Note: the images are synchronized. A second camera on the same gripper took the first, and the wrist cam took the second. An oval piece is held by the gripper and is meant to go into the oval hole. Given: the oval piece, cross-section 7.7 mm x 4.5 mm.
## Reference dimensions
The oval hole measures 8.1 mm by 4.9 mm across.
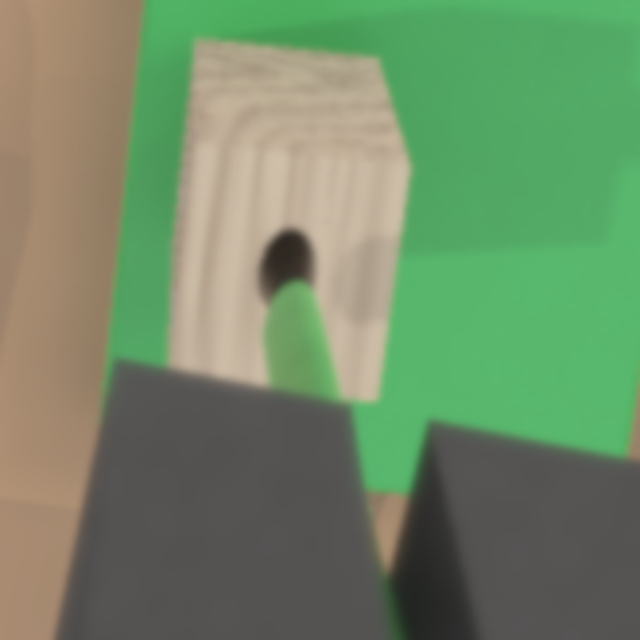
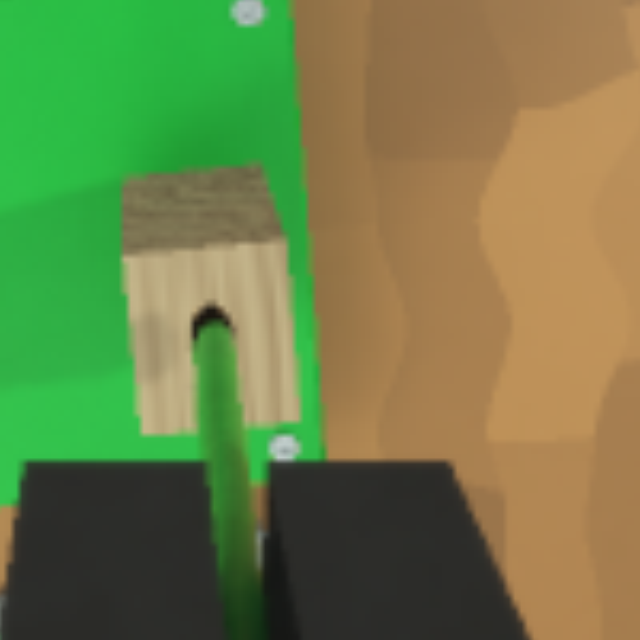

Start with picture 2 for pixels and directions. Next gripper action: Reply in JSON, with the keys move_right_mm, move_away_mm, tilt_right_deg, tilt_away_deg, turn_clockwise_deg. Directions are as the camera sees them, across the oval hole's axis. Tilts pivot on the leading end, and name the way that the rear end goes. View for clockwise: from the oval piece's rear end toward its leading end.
{"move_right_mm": 0.1, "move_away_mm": 1.3, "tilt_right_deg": 1, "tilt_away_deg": -3, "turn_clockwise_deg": -6}
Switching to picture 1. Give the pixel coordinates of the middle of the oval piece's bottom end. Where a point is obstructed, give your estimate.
(290, 325)
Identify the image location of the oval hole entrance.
(286, 274)
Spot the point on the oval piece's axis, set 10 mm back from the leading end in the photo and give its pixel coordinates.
(298, 365)
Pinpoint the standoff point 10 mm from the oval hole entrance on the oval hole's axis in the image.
(291, 315)
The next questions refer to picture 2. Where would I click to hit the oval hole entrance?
(212, 339)
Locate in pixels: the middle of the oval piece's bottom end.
(214, 354)
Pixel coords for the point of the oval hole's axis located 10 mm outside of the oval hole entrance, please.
(217, 370)
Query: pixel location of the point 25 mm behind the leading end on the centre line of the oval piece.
(222, 456)
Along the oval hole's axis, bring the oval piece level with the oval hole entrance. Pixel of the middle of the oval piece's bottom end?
(210, 328)
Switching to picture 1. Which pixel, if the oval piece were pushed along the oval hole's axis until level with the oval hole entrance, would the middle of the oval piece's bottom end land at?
(287, 289)
